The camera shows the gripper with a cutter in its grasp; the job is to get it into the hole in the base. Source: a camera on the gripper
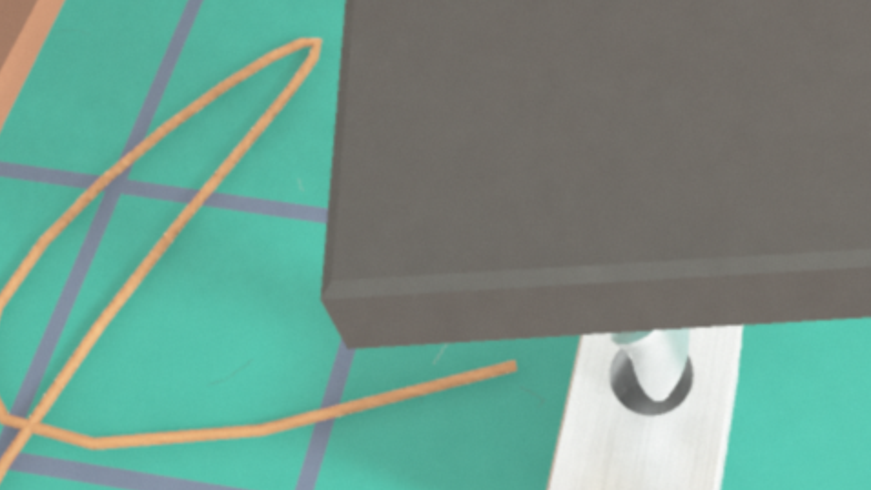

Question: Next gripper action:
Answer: It's lined up and straight, so guide it straight in.
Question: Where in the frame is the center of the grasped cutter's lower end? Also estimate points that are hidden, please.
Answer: [651, 365]
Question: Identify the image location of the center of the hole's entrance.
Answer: [651, 374]
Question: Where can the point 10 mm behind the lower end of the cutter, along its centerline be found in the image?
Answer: [650, 343]
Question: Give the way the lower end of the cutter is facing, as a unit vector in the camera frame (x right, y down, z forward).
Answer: [0.00, 0.54, 0.84]
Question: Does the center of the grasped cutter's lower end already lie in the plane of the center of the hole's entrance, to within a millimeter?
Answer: No
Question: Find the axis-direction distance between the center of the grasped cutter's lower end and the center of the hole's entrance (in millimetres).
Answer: 4 mm
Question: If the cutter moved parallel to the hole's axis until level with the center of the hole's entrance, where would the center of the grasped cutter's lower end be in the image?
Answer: [651, 374]
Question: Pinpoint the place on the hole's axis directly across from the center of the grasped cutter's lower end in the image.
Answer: [651, 366]
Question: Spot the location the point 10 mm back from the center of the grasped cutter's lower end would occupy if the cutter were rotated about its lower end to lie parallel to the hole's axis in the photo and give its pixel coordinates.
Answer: [649, 343]
